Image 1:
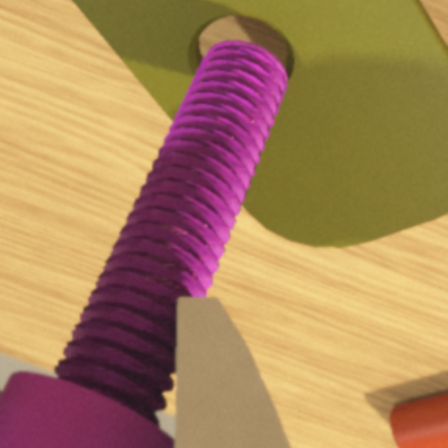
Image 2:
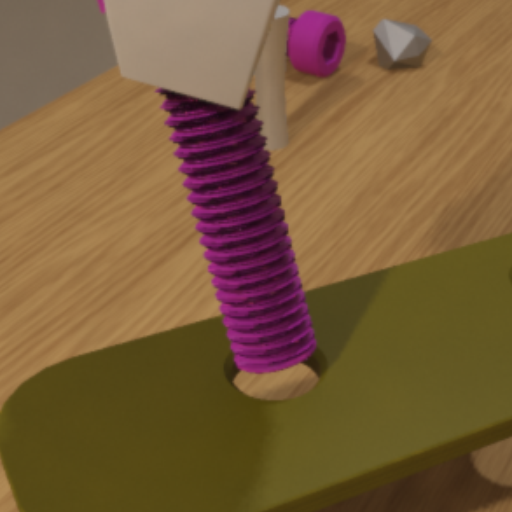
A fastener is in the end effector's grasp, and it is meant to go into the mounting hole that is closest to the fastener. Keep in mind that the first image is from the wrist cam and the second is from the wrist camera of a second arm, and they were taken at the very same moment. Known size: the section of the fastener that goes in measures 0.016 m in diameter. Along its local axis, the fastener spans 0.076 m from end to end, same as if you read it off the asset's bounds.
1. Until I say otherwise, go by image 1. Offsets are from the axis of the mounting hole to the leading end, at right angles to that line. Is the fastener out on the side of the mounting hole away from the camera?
No

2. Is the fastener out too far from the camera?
No

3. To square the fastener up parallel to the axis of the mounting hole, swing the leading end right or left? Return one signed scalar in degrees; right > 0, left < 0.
-9

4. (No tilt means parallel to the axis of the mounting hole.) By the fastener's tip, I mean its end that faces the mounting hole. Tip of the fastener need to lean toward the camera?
No

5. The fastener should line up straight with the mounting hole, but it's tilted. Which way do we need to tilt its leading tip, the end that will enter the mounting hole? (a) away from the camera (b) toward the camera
a

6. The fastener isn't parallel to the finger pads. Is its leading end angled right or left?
right
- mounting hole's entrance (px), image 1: (240, 59)
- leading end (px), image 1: (246, 69)
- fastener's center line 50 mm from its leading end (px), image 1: (136, 326)
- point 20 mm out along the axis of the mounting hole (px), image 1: (226, 125)
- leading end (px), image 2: (276, 354)
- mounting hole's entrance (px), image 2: (276, 365)
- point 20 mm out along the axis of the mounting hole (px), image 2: (273, 277)
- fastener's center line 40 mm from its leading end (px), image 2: (218, 140)
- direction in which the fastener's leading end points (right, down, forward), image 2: [0.22, 0.86, 0.45]
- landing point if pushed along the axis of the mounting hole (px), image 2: (277, 371)
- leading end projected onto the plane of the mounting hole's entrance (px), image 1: (248, 58)

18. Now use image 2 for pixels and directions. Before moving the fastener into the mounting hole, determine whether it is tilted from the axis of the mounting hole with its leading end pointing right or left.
right
